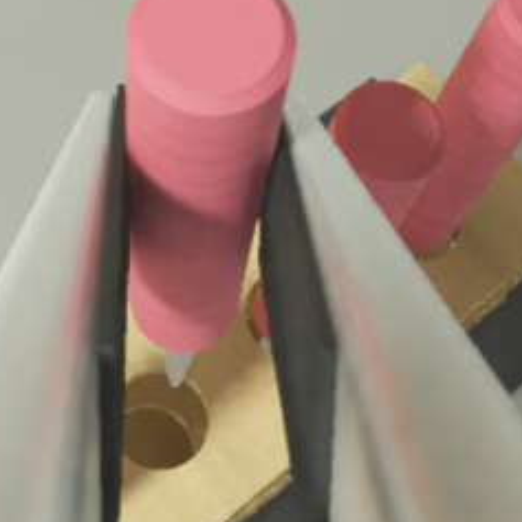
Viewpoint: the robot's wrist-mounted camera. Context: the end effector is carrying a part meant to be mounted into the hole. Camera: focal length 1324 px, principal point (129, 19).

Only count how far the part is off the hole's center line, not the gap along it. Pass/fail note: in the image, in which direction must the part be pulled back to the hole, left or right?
Left
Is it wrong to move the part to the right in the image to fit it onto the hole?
Yes
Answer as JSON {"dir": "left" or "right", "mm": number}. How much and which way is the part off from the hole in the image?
{"dir": "right", "mm": 1}
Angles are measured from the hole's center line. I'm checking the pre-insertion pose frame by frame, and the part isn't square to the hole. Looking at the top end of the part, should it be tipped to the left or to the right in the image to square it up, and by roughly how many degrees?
To the right, about 4°
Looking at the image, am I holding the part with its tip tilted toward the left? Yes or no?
No
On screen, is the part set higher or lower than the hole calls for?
higher
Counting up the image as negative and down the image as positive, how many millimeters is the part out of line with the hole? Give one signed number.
-3 mm
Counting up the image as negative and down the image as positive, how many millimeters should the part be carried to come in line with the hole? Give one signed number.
+3 mm
